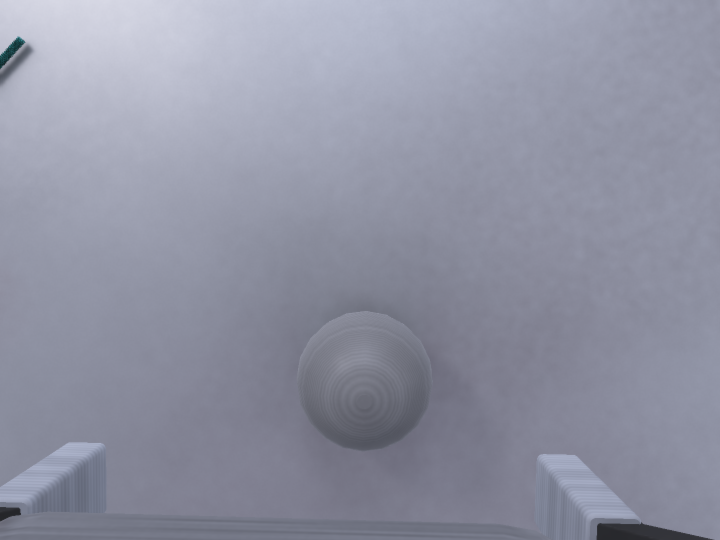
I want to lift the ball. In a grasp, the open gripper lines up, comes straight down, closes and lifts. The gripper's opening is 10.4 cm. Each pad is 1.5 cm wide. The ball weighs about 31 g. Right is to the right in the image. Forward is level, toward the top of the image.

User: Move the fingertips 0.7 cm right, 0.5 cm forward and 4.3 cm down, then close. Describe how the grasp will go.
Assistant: It's held firmly, and lifts cleanly.

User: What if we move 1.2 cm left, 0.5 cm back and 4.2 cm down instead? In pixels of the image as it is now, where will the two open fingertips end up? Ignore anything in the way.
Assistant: (142, 429) and (450, 437)

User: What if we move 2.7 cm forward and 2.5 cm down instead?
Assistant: (153, 345) and (504, 352)

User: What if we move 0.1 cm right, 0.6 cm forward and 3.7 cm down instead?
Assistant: (176, 402) and (495, 409)
